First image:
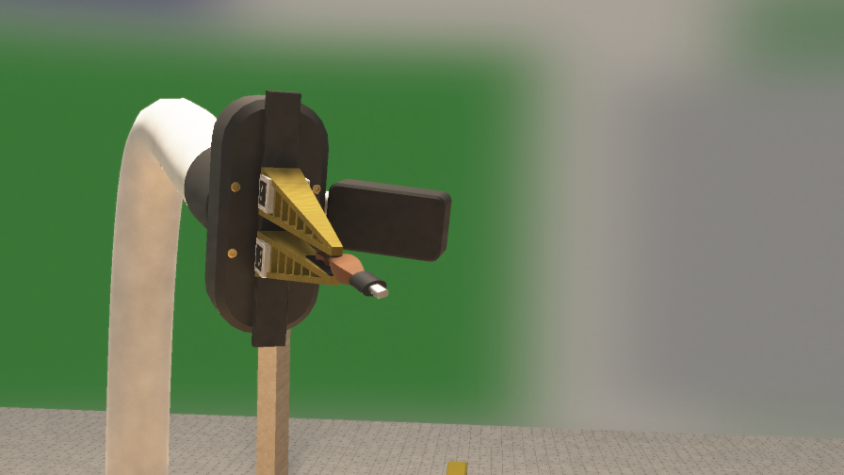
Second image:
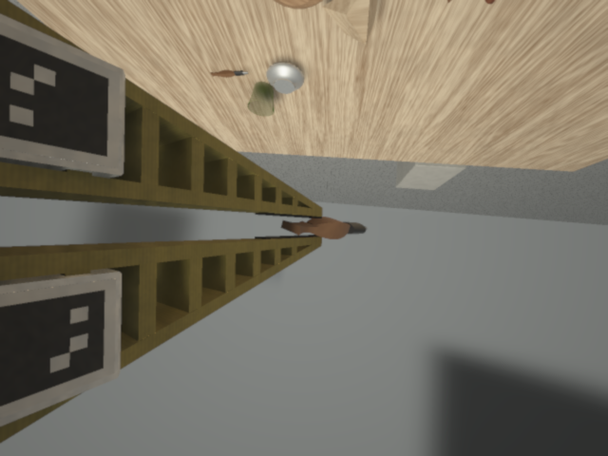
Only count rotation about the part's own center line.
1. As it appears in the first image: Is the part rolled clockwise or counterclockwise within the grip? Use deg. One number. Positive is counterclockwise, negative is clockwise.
+17
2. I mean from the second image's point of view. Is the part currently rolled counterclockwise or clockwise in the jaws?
Clockwise
